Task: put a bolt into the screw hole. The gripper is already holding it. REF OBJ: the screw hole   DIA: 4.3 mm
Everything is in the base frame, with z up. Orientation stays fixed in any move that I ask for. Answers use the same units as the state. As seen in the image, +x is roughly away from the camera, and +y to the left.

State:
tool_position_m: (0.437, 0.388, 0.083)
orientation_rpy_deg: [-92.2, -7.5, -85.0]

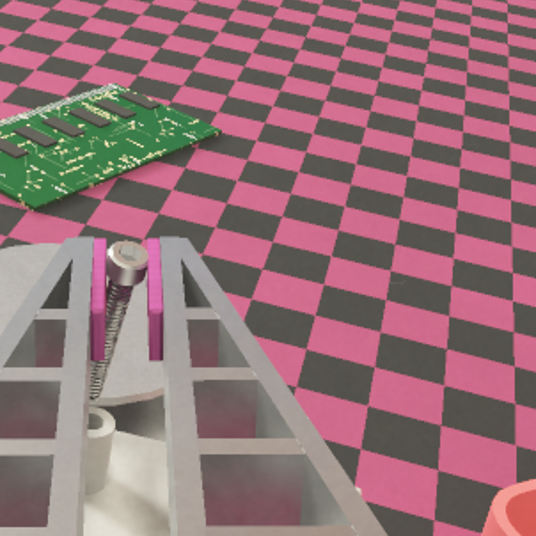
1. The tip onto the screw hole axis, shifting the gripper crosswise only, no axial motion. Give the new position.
(0.432, 0.387, 0.083)
